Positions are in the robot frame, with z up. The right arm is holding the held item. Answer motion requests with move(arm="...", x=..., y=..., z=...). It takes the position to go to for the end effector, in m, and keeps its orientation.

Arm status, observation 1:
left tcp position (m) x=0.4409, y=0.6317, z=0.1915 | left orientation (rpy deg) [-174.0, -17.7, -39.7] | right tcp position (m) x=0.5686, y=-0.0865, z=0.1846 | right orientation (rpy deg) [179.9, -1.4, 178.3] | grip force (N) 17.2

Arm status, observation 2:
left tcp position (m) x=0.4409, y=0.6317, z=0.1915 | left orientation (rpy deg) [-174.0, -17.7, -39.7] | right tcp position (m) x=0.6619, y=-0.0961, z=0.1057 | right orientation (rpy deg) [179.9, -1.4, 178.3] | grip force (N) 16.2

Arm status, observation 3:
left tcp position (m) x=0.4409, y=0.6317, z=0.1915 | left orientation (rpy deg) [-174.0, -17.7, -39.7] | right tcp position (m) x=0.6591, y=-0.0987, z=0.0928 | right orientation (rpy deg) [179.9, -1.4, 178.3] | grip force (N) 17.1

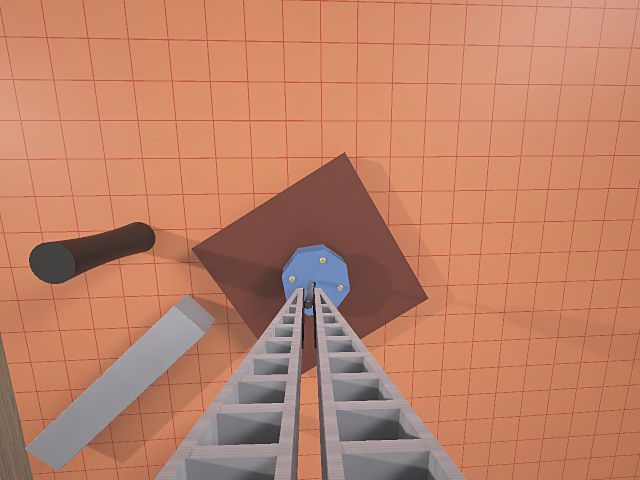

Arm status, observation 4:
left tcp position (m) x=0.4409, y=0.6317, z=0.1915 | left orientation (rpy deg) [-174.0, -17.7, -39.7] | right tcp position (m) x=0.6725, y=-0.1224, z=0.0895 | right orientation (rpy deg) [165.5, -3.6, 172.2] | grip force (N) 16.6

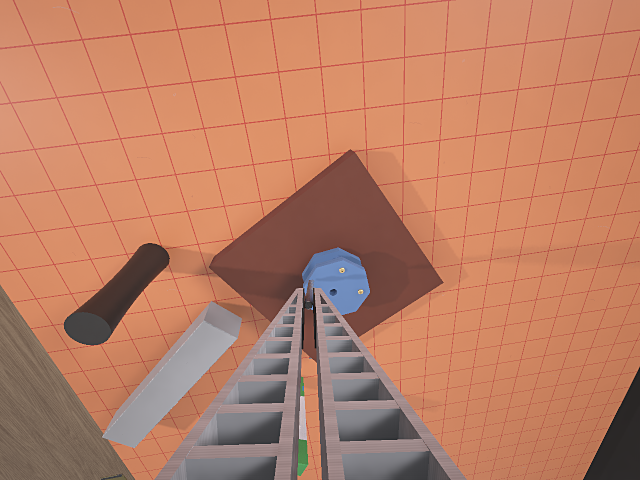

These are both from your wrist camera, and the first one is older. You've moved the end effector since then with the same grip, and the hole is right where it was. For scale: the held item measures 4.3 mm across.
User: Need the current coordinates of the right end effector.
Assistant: x=0.6725, y=-0.1224, z=0.0895
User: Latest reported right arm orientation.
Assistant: [165.5, -3.6, 172.2]
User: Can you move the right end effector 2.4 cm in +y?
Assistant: move(arm="right", x=0.6725, y=-0.0984, z=0.0895)
